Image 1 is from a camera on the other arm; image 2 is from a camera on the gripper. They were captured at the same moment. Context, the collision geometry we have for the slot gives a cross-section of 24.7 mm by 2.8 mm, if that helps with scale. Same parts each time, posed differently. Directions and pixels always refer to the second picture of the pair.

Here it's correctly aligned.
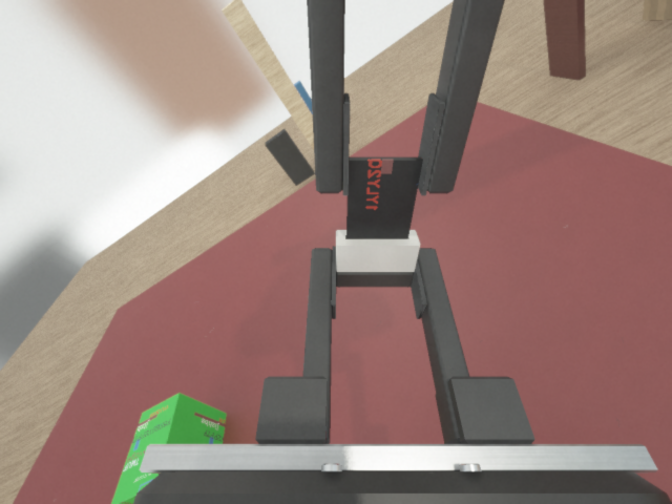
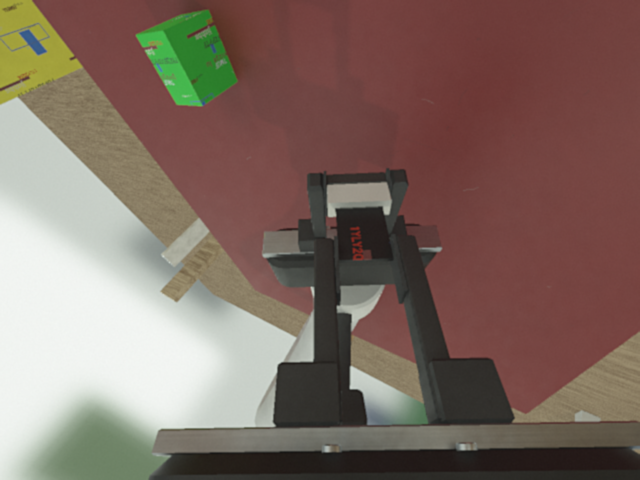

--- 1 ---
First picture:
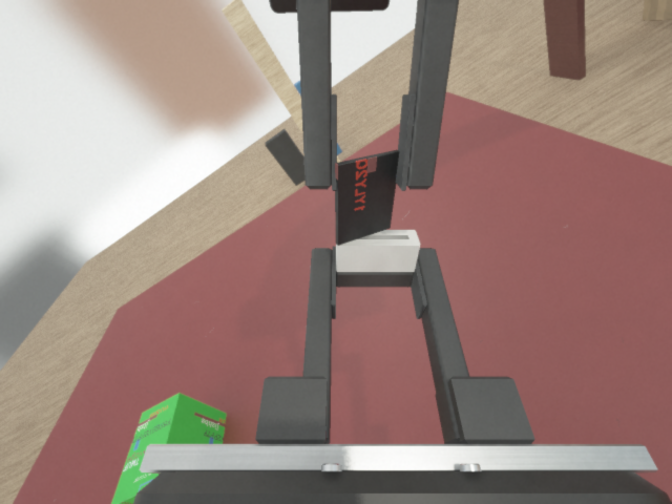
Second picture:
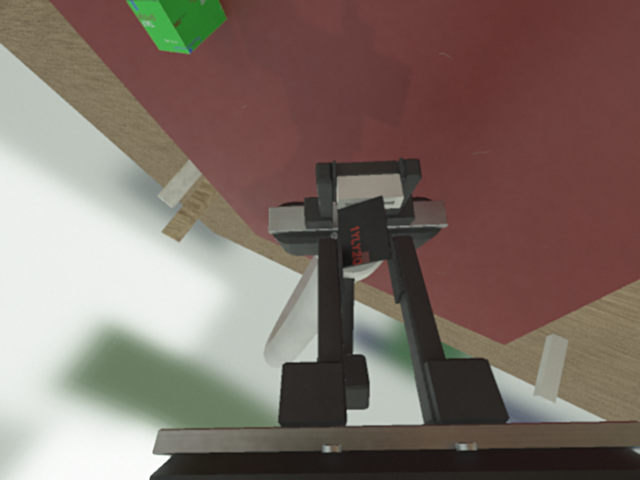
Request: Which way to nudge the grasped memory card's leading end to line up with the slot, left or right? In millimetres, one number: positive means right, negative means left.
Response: 5.0
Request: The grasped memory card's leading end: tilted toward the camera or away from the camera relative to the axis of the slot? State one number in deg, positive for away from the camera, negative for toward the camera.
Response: 0.0
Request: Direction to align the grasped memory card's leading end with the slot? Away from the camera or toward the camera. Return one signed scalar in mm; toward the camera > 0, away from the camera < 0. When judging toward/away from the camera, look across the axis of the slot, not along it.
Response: -1.7
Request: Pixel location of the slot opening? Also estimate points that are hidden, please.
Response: (369, 203)
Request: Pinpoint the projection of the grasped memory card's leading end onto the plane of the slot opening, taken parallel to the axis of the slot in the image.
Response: (359, 203)
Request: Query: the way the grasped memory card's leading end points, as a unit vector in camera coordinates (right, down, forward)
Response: [-0.02, -0.89, 0.46]
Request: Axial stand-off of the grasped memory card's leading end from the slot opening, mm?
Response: 0.1 mm

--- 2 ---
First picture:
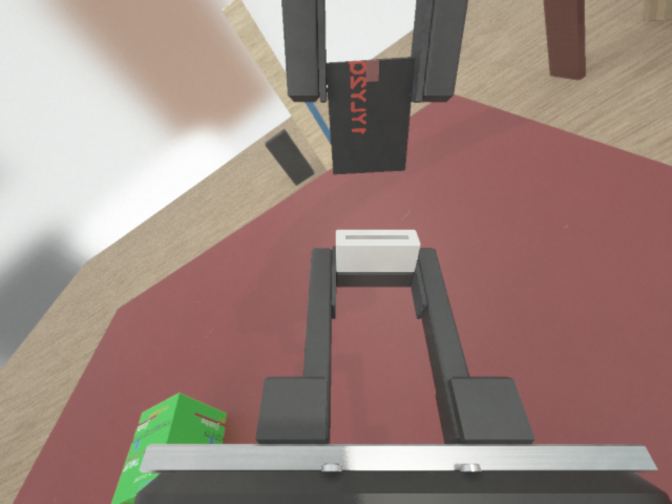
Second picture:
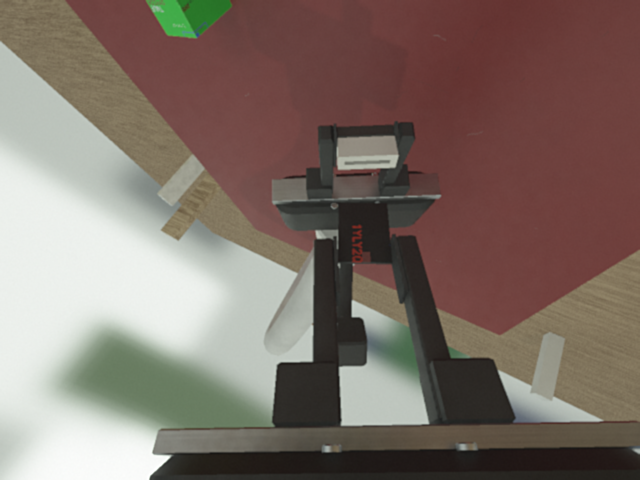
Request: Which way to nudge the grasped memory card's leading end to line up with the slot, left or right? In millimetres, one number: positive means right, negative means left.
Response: 4.8
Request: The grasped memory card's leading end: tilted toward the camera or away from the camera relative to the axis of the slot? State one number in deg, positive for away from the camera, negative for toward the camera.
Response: 1.8
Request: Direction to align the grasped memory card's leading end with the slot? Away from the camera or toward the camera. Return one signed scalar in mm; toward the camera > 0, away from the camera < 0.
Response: -1.4
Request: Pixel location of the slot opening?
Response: (367, 162)
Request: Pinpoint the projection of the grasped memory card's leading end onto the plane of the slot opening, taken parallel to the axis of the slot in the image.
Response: (358, 162)
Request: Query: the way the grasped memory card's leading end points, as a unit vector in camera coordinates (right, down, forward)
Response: [0.04, -0.88, 0.48]
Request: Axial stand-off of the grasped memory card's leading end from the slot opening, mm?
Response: 27.1 mm

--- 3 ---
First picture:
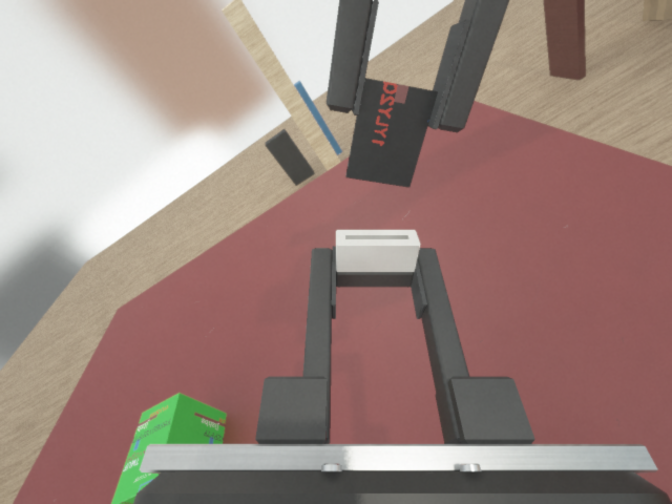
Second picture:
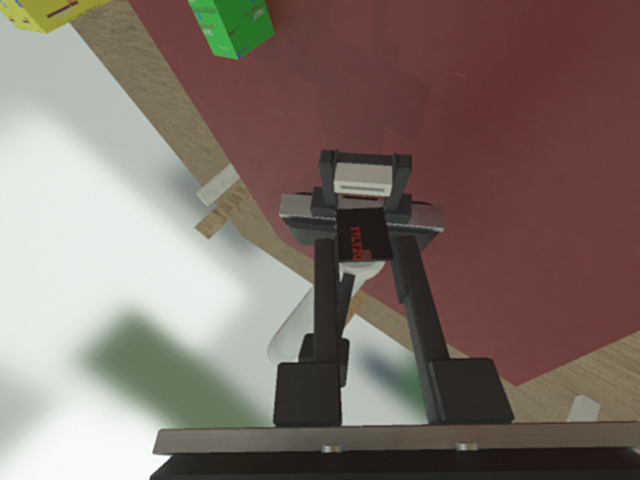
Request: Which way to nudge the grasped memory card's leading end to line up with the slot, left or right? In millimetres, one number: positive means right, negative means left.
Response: 0.6
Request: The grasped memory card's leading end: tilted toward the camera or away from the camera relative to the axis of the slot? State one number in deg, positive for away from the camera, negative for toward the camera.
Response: 8.9
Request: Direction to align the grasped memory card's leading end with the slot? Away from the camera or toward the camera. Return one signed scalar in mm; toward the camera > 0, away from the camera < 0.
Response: -7.4
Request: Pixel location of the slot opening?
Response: (362, 188)
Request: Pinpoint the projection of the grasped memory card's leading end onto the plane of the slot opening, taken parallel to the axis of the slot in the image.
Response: (361, 179)
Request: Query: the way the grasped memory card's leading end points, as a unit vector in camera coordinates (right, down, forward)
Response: [-0.01, -0.77, 0.64]
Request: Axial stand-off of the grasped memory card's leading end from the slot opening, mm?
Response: 20.0 mm
